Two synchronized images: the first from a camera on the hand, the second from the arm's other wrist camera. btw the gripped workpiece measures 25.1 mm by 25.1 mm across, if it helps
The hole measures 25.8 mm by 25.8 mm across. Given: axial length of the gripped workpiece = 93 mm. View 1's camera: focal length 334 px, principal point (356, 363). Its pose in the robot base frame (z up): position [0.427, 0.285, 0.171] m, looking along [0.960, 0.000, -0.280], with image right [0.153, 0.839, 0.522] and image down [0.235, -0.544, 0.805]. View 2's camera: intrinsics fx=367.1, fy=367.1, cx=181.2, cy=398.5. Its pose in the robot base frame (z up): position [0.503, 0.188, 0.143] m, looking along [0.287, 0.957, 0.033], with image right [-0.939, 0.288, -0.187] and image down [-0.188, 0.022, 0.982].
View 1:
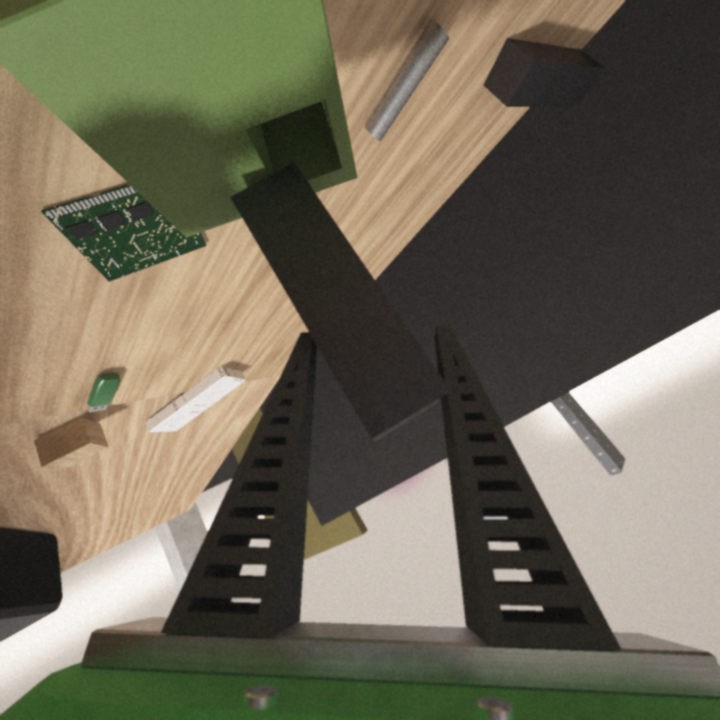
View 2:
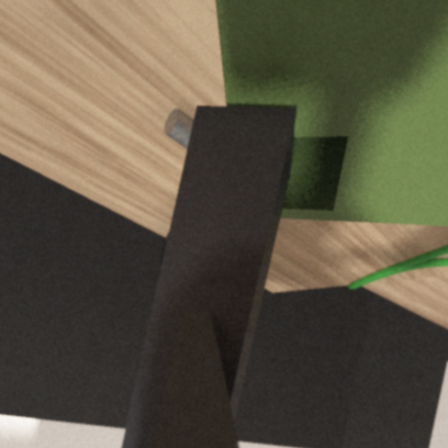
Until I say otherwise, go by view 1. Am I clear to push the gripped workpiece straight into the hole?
No. Swing the gripped workpiece's tail end 16 deg left, pivoting on its leading end. Roll it 3 deg counterclockwise, as seen from its tail end. Shift the gripped workpiece 13.1 mm right and 15.7 mm toward the camera. Then guide it straight in.
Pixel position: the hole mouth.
(298, 150)
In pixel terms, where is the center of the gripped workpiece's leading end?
(274, 204)
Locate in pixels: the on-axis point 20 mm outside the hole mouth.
(311, 198)
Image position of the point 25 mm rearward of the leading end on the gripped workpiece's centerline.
(305, 254)
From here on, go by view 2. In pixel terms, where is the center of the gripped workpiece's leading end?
(247, 142)
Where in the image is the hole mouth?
(296, 176)
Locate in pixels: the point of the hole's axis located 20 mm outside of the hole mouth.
(284, 229)
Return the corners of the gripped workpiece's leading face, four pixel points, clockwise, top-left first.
(196, 105), (296, 108), (290, 174), (211, 168)
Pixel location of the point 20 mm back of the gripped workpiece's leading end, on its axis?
(232, 212)
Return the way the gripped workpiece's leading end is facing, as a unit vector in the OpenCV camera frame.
[0.22, -0.98, -0.02]
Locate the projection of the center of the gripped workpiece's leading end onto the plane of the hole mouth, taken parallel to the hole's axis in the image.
(251, 129)
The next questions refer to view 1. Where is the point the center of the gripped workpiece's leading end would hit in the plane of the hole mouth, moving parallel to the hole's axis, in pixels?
(271, 194)
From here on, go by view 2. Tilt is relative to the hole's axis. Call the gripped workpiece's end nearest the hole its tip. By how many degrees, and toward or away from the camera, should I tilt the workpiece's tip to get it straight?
15 degrees, away from the camera.
